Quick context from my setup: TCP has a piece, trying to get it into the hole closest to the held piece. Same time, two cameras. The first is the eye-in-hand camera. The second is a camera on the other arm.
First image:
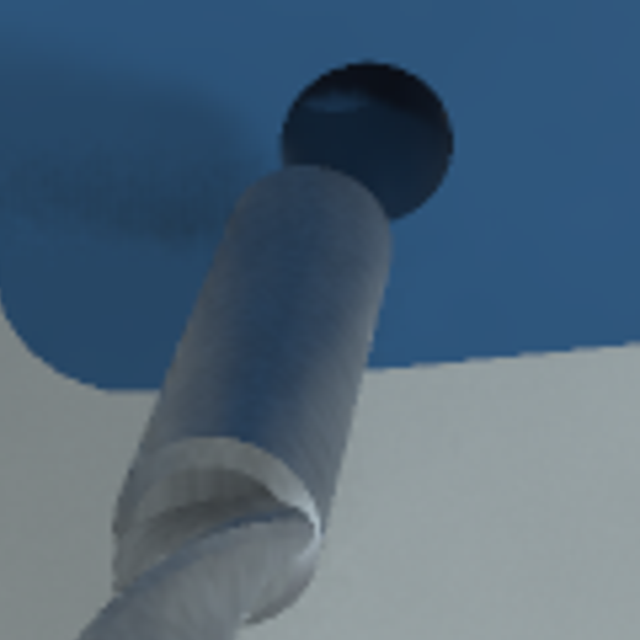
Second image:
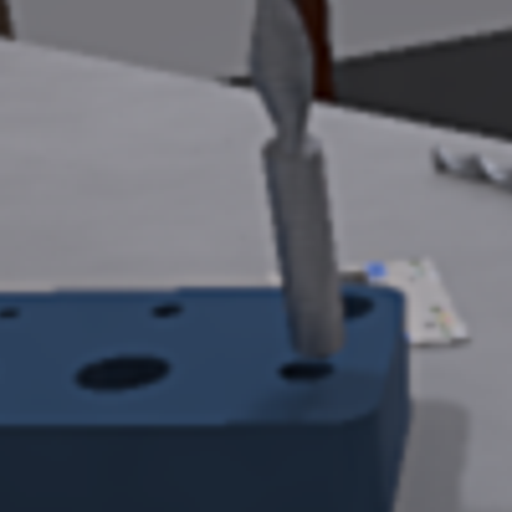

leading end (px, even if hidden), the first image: (311, 238)
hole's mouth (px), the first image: (366, 145)
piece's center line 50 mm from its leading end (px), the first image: (199, 589)
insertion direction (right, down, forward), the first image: [-0.08, -0.26, 0.96]
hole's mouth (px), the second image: (306, 370)
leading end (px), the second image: (318, 347)
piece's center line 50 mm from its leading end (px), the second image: (287, 115)
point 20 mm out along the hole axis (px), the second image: (299, 279)
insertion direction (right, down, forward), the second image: [0.06, 0.90, 0.42]
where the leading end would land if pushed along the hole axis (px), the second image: (321, 378)
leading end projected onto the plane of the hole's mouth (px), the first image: (303, 201)
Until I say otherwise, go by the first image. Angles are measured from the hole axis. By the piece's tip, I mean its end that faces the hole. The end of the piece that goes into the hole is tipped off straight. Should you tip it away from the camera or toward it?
toward
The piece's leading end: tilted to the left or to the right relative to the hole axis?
right
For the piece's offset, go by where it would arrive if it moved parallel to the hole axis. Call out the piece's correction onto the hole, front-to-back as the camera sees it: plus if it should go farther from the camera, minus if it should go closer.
-3 mm
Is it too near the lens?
No
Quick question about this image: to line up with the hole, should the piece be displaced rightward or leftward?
It should be displaced rightward.
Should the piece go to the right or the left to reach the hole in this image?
The right
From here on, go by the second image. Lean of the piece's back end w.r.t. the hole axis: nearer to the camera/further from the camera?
nearer
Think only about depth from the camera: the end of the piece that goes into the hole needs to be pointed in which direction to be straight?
Toward the camera
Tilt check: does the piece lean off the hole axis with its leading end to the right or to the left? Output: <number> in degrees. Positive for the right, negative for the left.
3
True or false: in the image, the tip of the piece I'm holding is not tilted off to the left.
True
